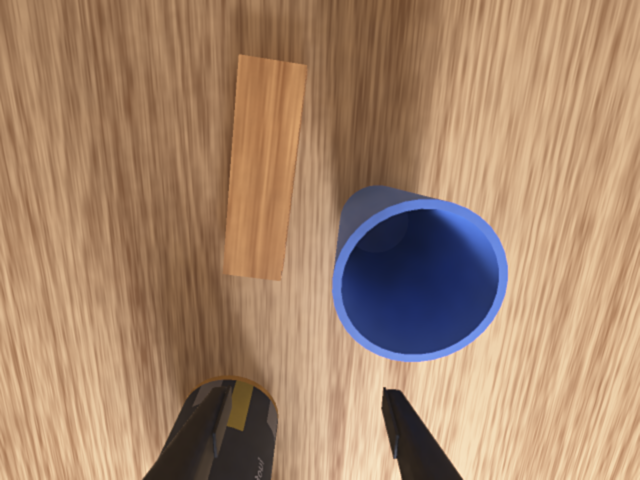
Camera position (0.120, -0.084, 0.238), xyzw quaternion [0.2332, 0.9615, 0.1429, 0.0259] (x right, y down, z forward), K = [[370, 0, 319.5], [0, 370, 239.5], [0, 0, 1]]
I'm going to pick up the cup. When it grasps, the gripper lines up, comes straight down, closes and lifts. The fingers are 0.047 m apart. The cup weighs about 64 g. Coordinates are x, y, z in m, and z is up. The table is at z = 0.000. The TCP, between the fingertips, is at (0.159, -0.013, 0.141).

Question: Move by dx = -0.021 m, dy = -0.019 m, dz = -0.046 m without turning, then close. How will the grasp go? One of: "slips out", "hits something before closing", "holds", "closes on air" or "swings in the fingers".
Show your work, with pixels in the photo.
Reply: Open fingertips: (275, 264) and (389, 267)
Their height above the table: 0.096 m
Way in: clear.
The fingers overlap it by 0.010 m from their tips.
Width at the pads: 0.005 m
Once gripped, the pads press on it head-on.
Weight: about 64 g
Center of mass: (391, 244), 0.032 m horizontally from the middle of where it's gripped
The pads can hold that.
Answer: holds
